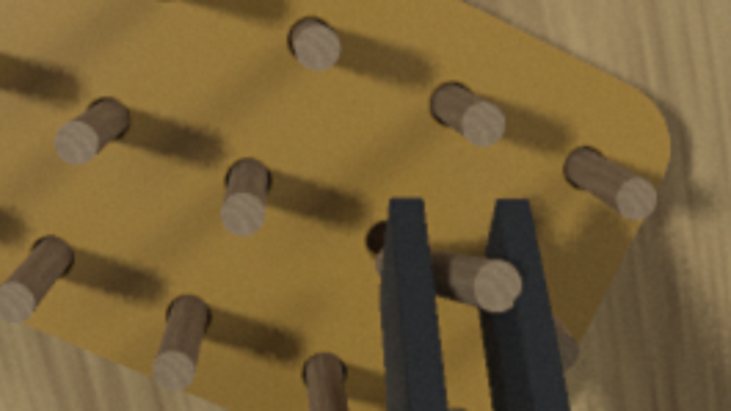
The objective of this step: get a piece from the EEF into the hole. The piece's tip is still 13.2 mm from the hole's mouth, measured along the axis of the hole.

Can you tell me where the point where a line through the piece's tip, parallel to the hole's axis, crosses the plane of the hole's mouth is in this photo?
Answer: (385, 243)
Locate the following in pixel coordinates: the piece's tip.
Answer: (394, 264)
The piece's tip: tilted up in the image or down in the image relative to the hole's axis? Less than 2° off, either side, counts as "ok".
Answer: down
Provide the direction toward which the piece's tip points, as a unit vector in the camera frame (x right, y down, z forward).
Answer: [-0.21, -0.08, 0.97]
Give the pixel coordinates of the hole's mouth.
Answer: (387, 242)
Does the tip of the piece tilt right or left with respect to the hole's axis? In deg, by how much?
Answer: 12° left
